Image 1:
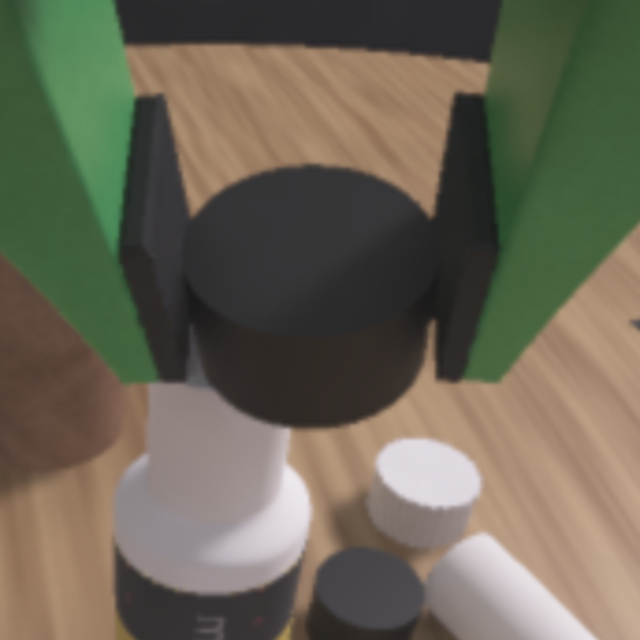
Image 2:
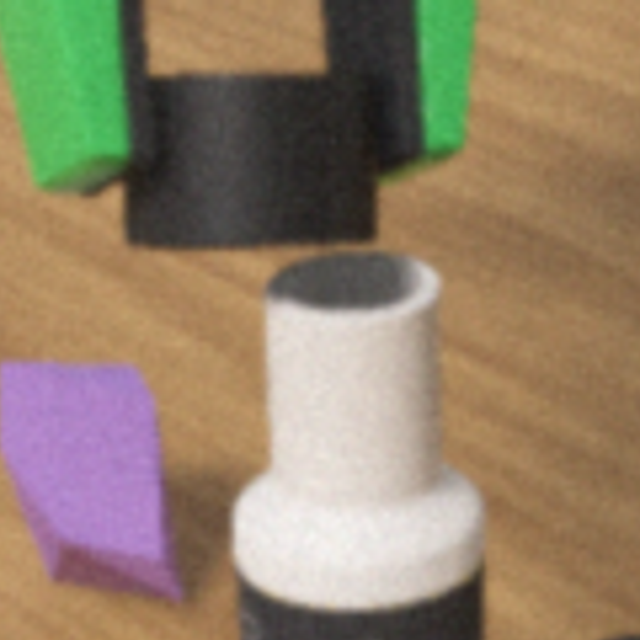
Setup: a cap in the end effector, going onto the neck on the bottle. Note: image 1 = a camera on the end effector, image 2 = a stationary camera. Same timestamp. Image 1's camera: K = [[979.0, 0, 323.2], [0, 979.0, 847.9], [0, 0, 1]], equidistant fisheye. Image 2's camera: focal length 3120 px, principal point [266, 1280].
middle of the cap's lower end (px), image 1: [312, 341]
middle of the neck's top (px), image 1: [226, 347]
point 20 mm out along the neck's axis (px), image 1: [249, 148]
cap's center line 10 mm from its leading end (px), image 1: [311, 264]
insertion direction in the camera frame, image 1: [-0.15, 0.46, 0.87]
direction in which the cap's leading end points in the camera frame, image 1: [0.00, 0.17, 0.99]
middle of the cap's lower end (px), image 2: [251, 245]
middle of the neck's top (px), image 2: [352, 283]
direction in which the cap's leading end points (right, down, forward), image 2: [0.02, 0.94, 0.35]
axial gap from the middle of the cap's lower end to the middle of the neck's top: 3 mm
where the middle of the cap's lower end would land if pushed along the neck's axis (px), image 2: [253, 287]
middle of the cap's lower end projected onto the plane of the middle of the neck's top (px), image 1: [306, 372]
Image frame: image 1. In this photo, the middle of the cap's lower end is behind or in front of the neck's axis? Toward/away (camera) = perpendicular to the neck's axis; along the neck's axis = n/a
in front
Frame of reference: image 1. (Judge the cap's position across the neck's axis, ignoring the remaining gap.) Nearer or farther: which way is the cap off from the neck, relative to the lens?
Nearer
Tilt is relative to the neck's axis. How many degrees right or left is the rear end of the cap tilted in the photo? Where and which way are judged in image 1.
7° left.
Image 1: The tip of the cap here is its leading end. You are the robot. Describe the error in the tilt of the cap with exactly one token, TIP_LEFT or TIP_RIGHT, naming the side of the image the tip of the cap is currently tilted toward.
TIP_RIGHT
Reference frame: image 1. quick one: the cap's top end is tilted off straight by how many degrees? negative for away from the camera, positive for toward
+18°
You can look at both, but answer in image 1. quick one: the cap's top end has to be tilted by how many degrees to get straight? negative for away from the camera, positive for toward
-18°
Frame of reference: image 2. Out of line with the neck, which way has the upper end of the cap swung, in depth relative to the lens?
Away from the lens
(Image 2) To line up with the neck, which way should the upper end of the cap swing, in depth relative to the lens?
Toward the lens
